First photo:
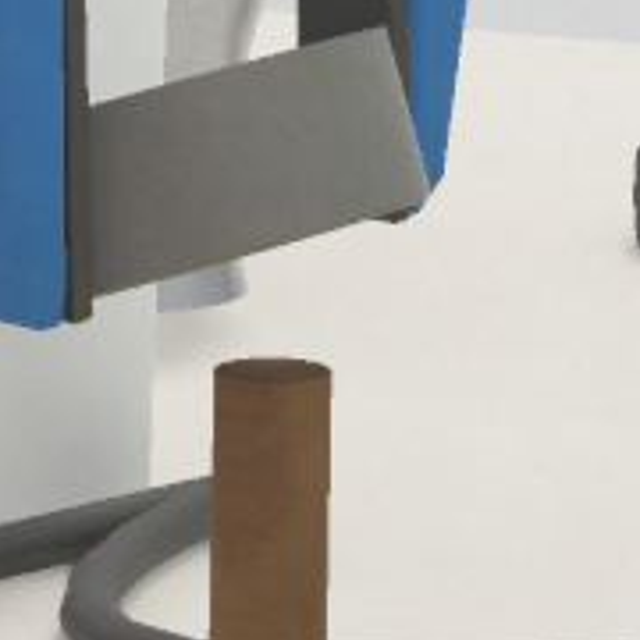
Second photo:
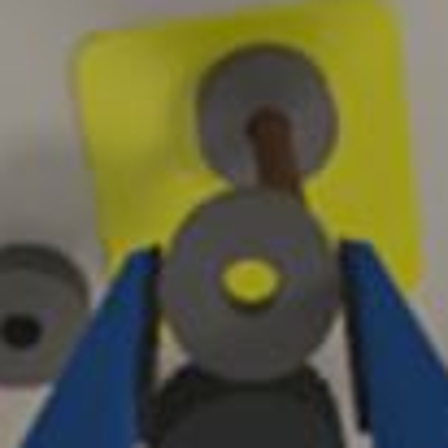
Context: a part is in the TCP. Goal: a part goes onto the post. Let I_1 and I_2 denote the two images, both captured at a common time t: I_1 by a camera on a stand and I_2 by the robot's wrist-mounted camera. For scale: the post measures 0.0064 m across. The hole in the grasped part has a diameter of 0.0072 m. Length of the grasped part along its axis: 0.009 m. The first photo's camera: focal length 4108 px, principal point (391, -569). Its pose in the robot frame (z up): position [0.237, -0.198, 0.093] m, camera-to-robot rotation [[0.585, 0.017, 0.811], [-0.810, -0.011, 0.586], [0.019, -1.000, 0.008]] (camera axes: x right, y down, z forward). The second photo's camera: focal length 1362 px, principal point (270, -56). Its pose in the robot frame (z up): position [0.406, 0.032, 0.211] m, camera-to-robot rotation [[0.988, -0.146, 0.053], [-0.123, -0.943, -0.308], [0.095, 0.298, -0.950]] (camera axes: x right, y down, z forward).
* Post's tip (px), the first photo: (273, 370)
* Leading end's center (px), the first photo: (221, 258)
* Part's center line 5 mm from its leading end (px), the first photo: (196, 165)
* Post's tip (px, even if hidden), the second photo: (290, 230)
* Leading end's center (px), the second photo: (251, 272)
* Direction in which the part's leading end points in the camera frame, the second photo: [-0.01, 0.01, 1.00]
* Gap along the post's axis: 7 mm
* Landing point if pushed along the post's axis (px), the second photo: (247, 245)
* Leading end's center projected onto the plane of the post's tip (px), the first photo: (218, 393)
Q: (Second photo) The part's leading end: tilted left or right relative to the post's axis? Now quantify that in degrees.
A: 1.9 deg right
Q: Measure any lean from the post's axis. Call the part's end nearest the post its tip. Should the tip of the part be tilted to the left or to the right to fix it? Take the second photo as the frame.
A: The tip should be tilted to the left.
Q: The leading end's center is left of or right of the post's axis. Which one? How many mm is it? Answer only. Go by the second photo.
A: 6 mm left
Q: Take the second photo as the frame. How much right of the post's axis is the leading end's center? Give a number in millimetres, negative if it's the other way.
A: -6
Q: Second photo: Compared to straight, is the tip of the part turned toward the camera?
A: No
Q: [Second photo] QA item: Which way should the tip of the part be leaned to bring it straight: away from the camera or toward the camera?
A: The tip should be leaned 18.8° toward the camera.
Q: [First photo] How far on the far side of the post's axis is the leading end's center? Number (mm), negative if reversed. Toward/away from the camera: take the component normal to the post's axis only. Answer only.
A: -6
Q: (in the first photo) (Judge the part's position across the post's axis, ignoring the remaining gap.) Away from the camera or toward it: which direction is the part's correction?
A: Away from the camera.
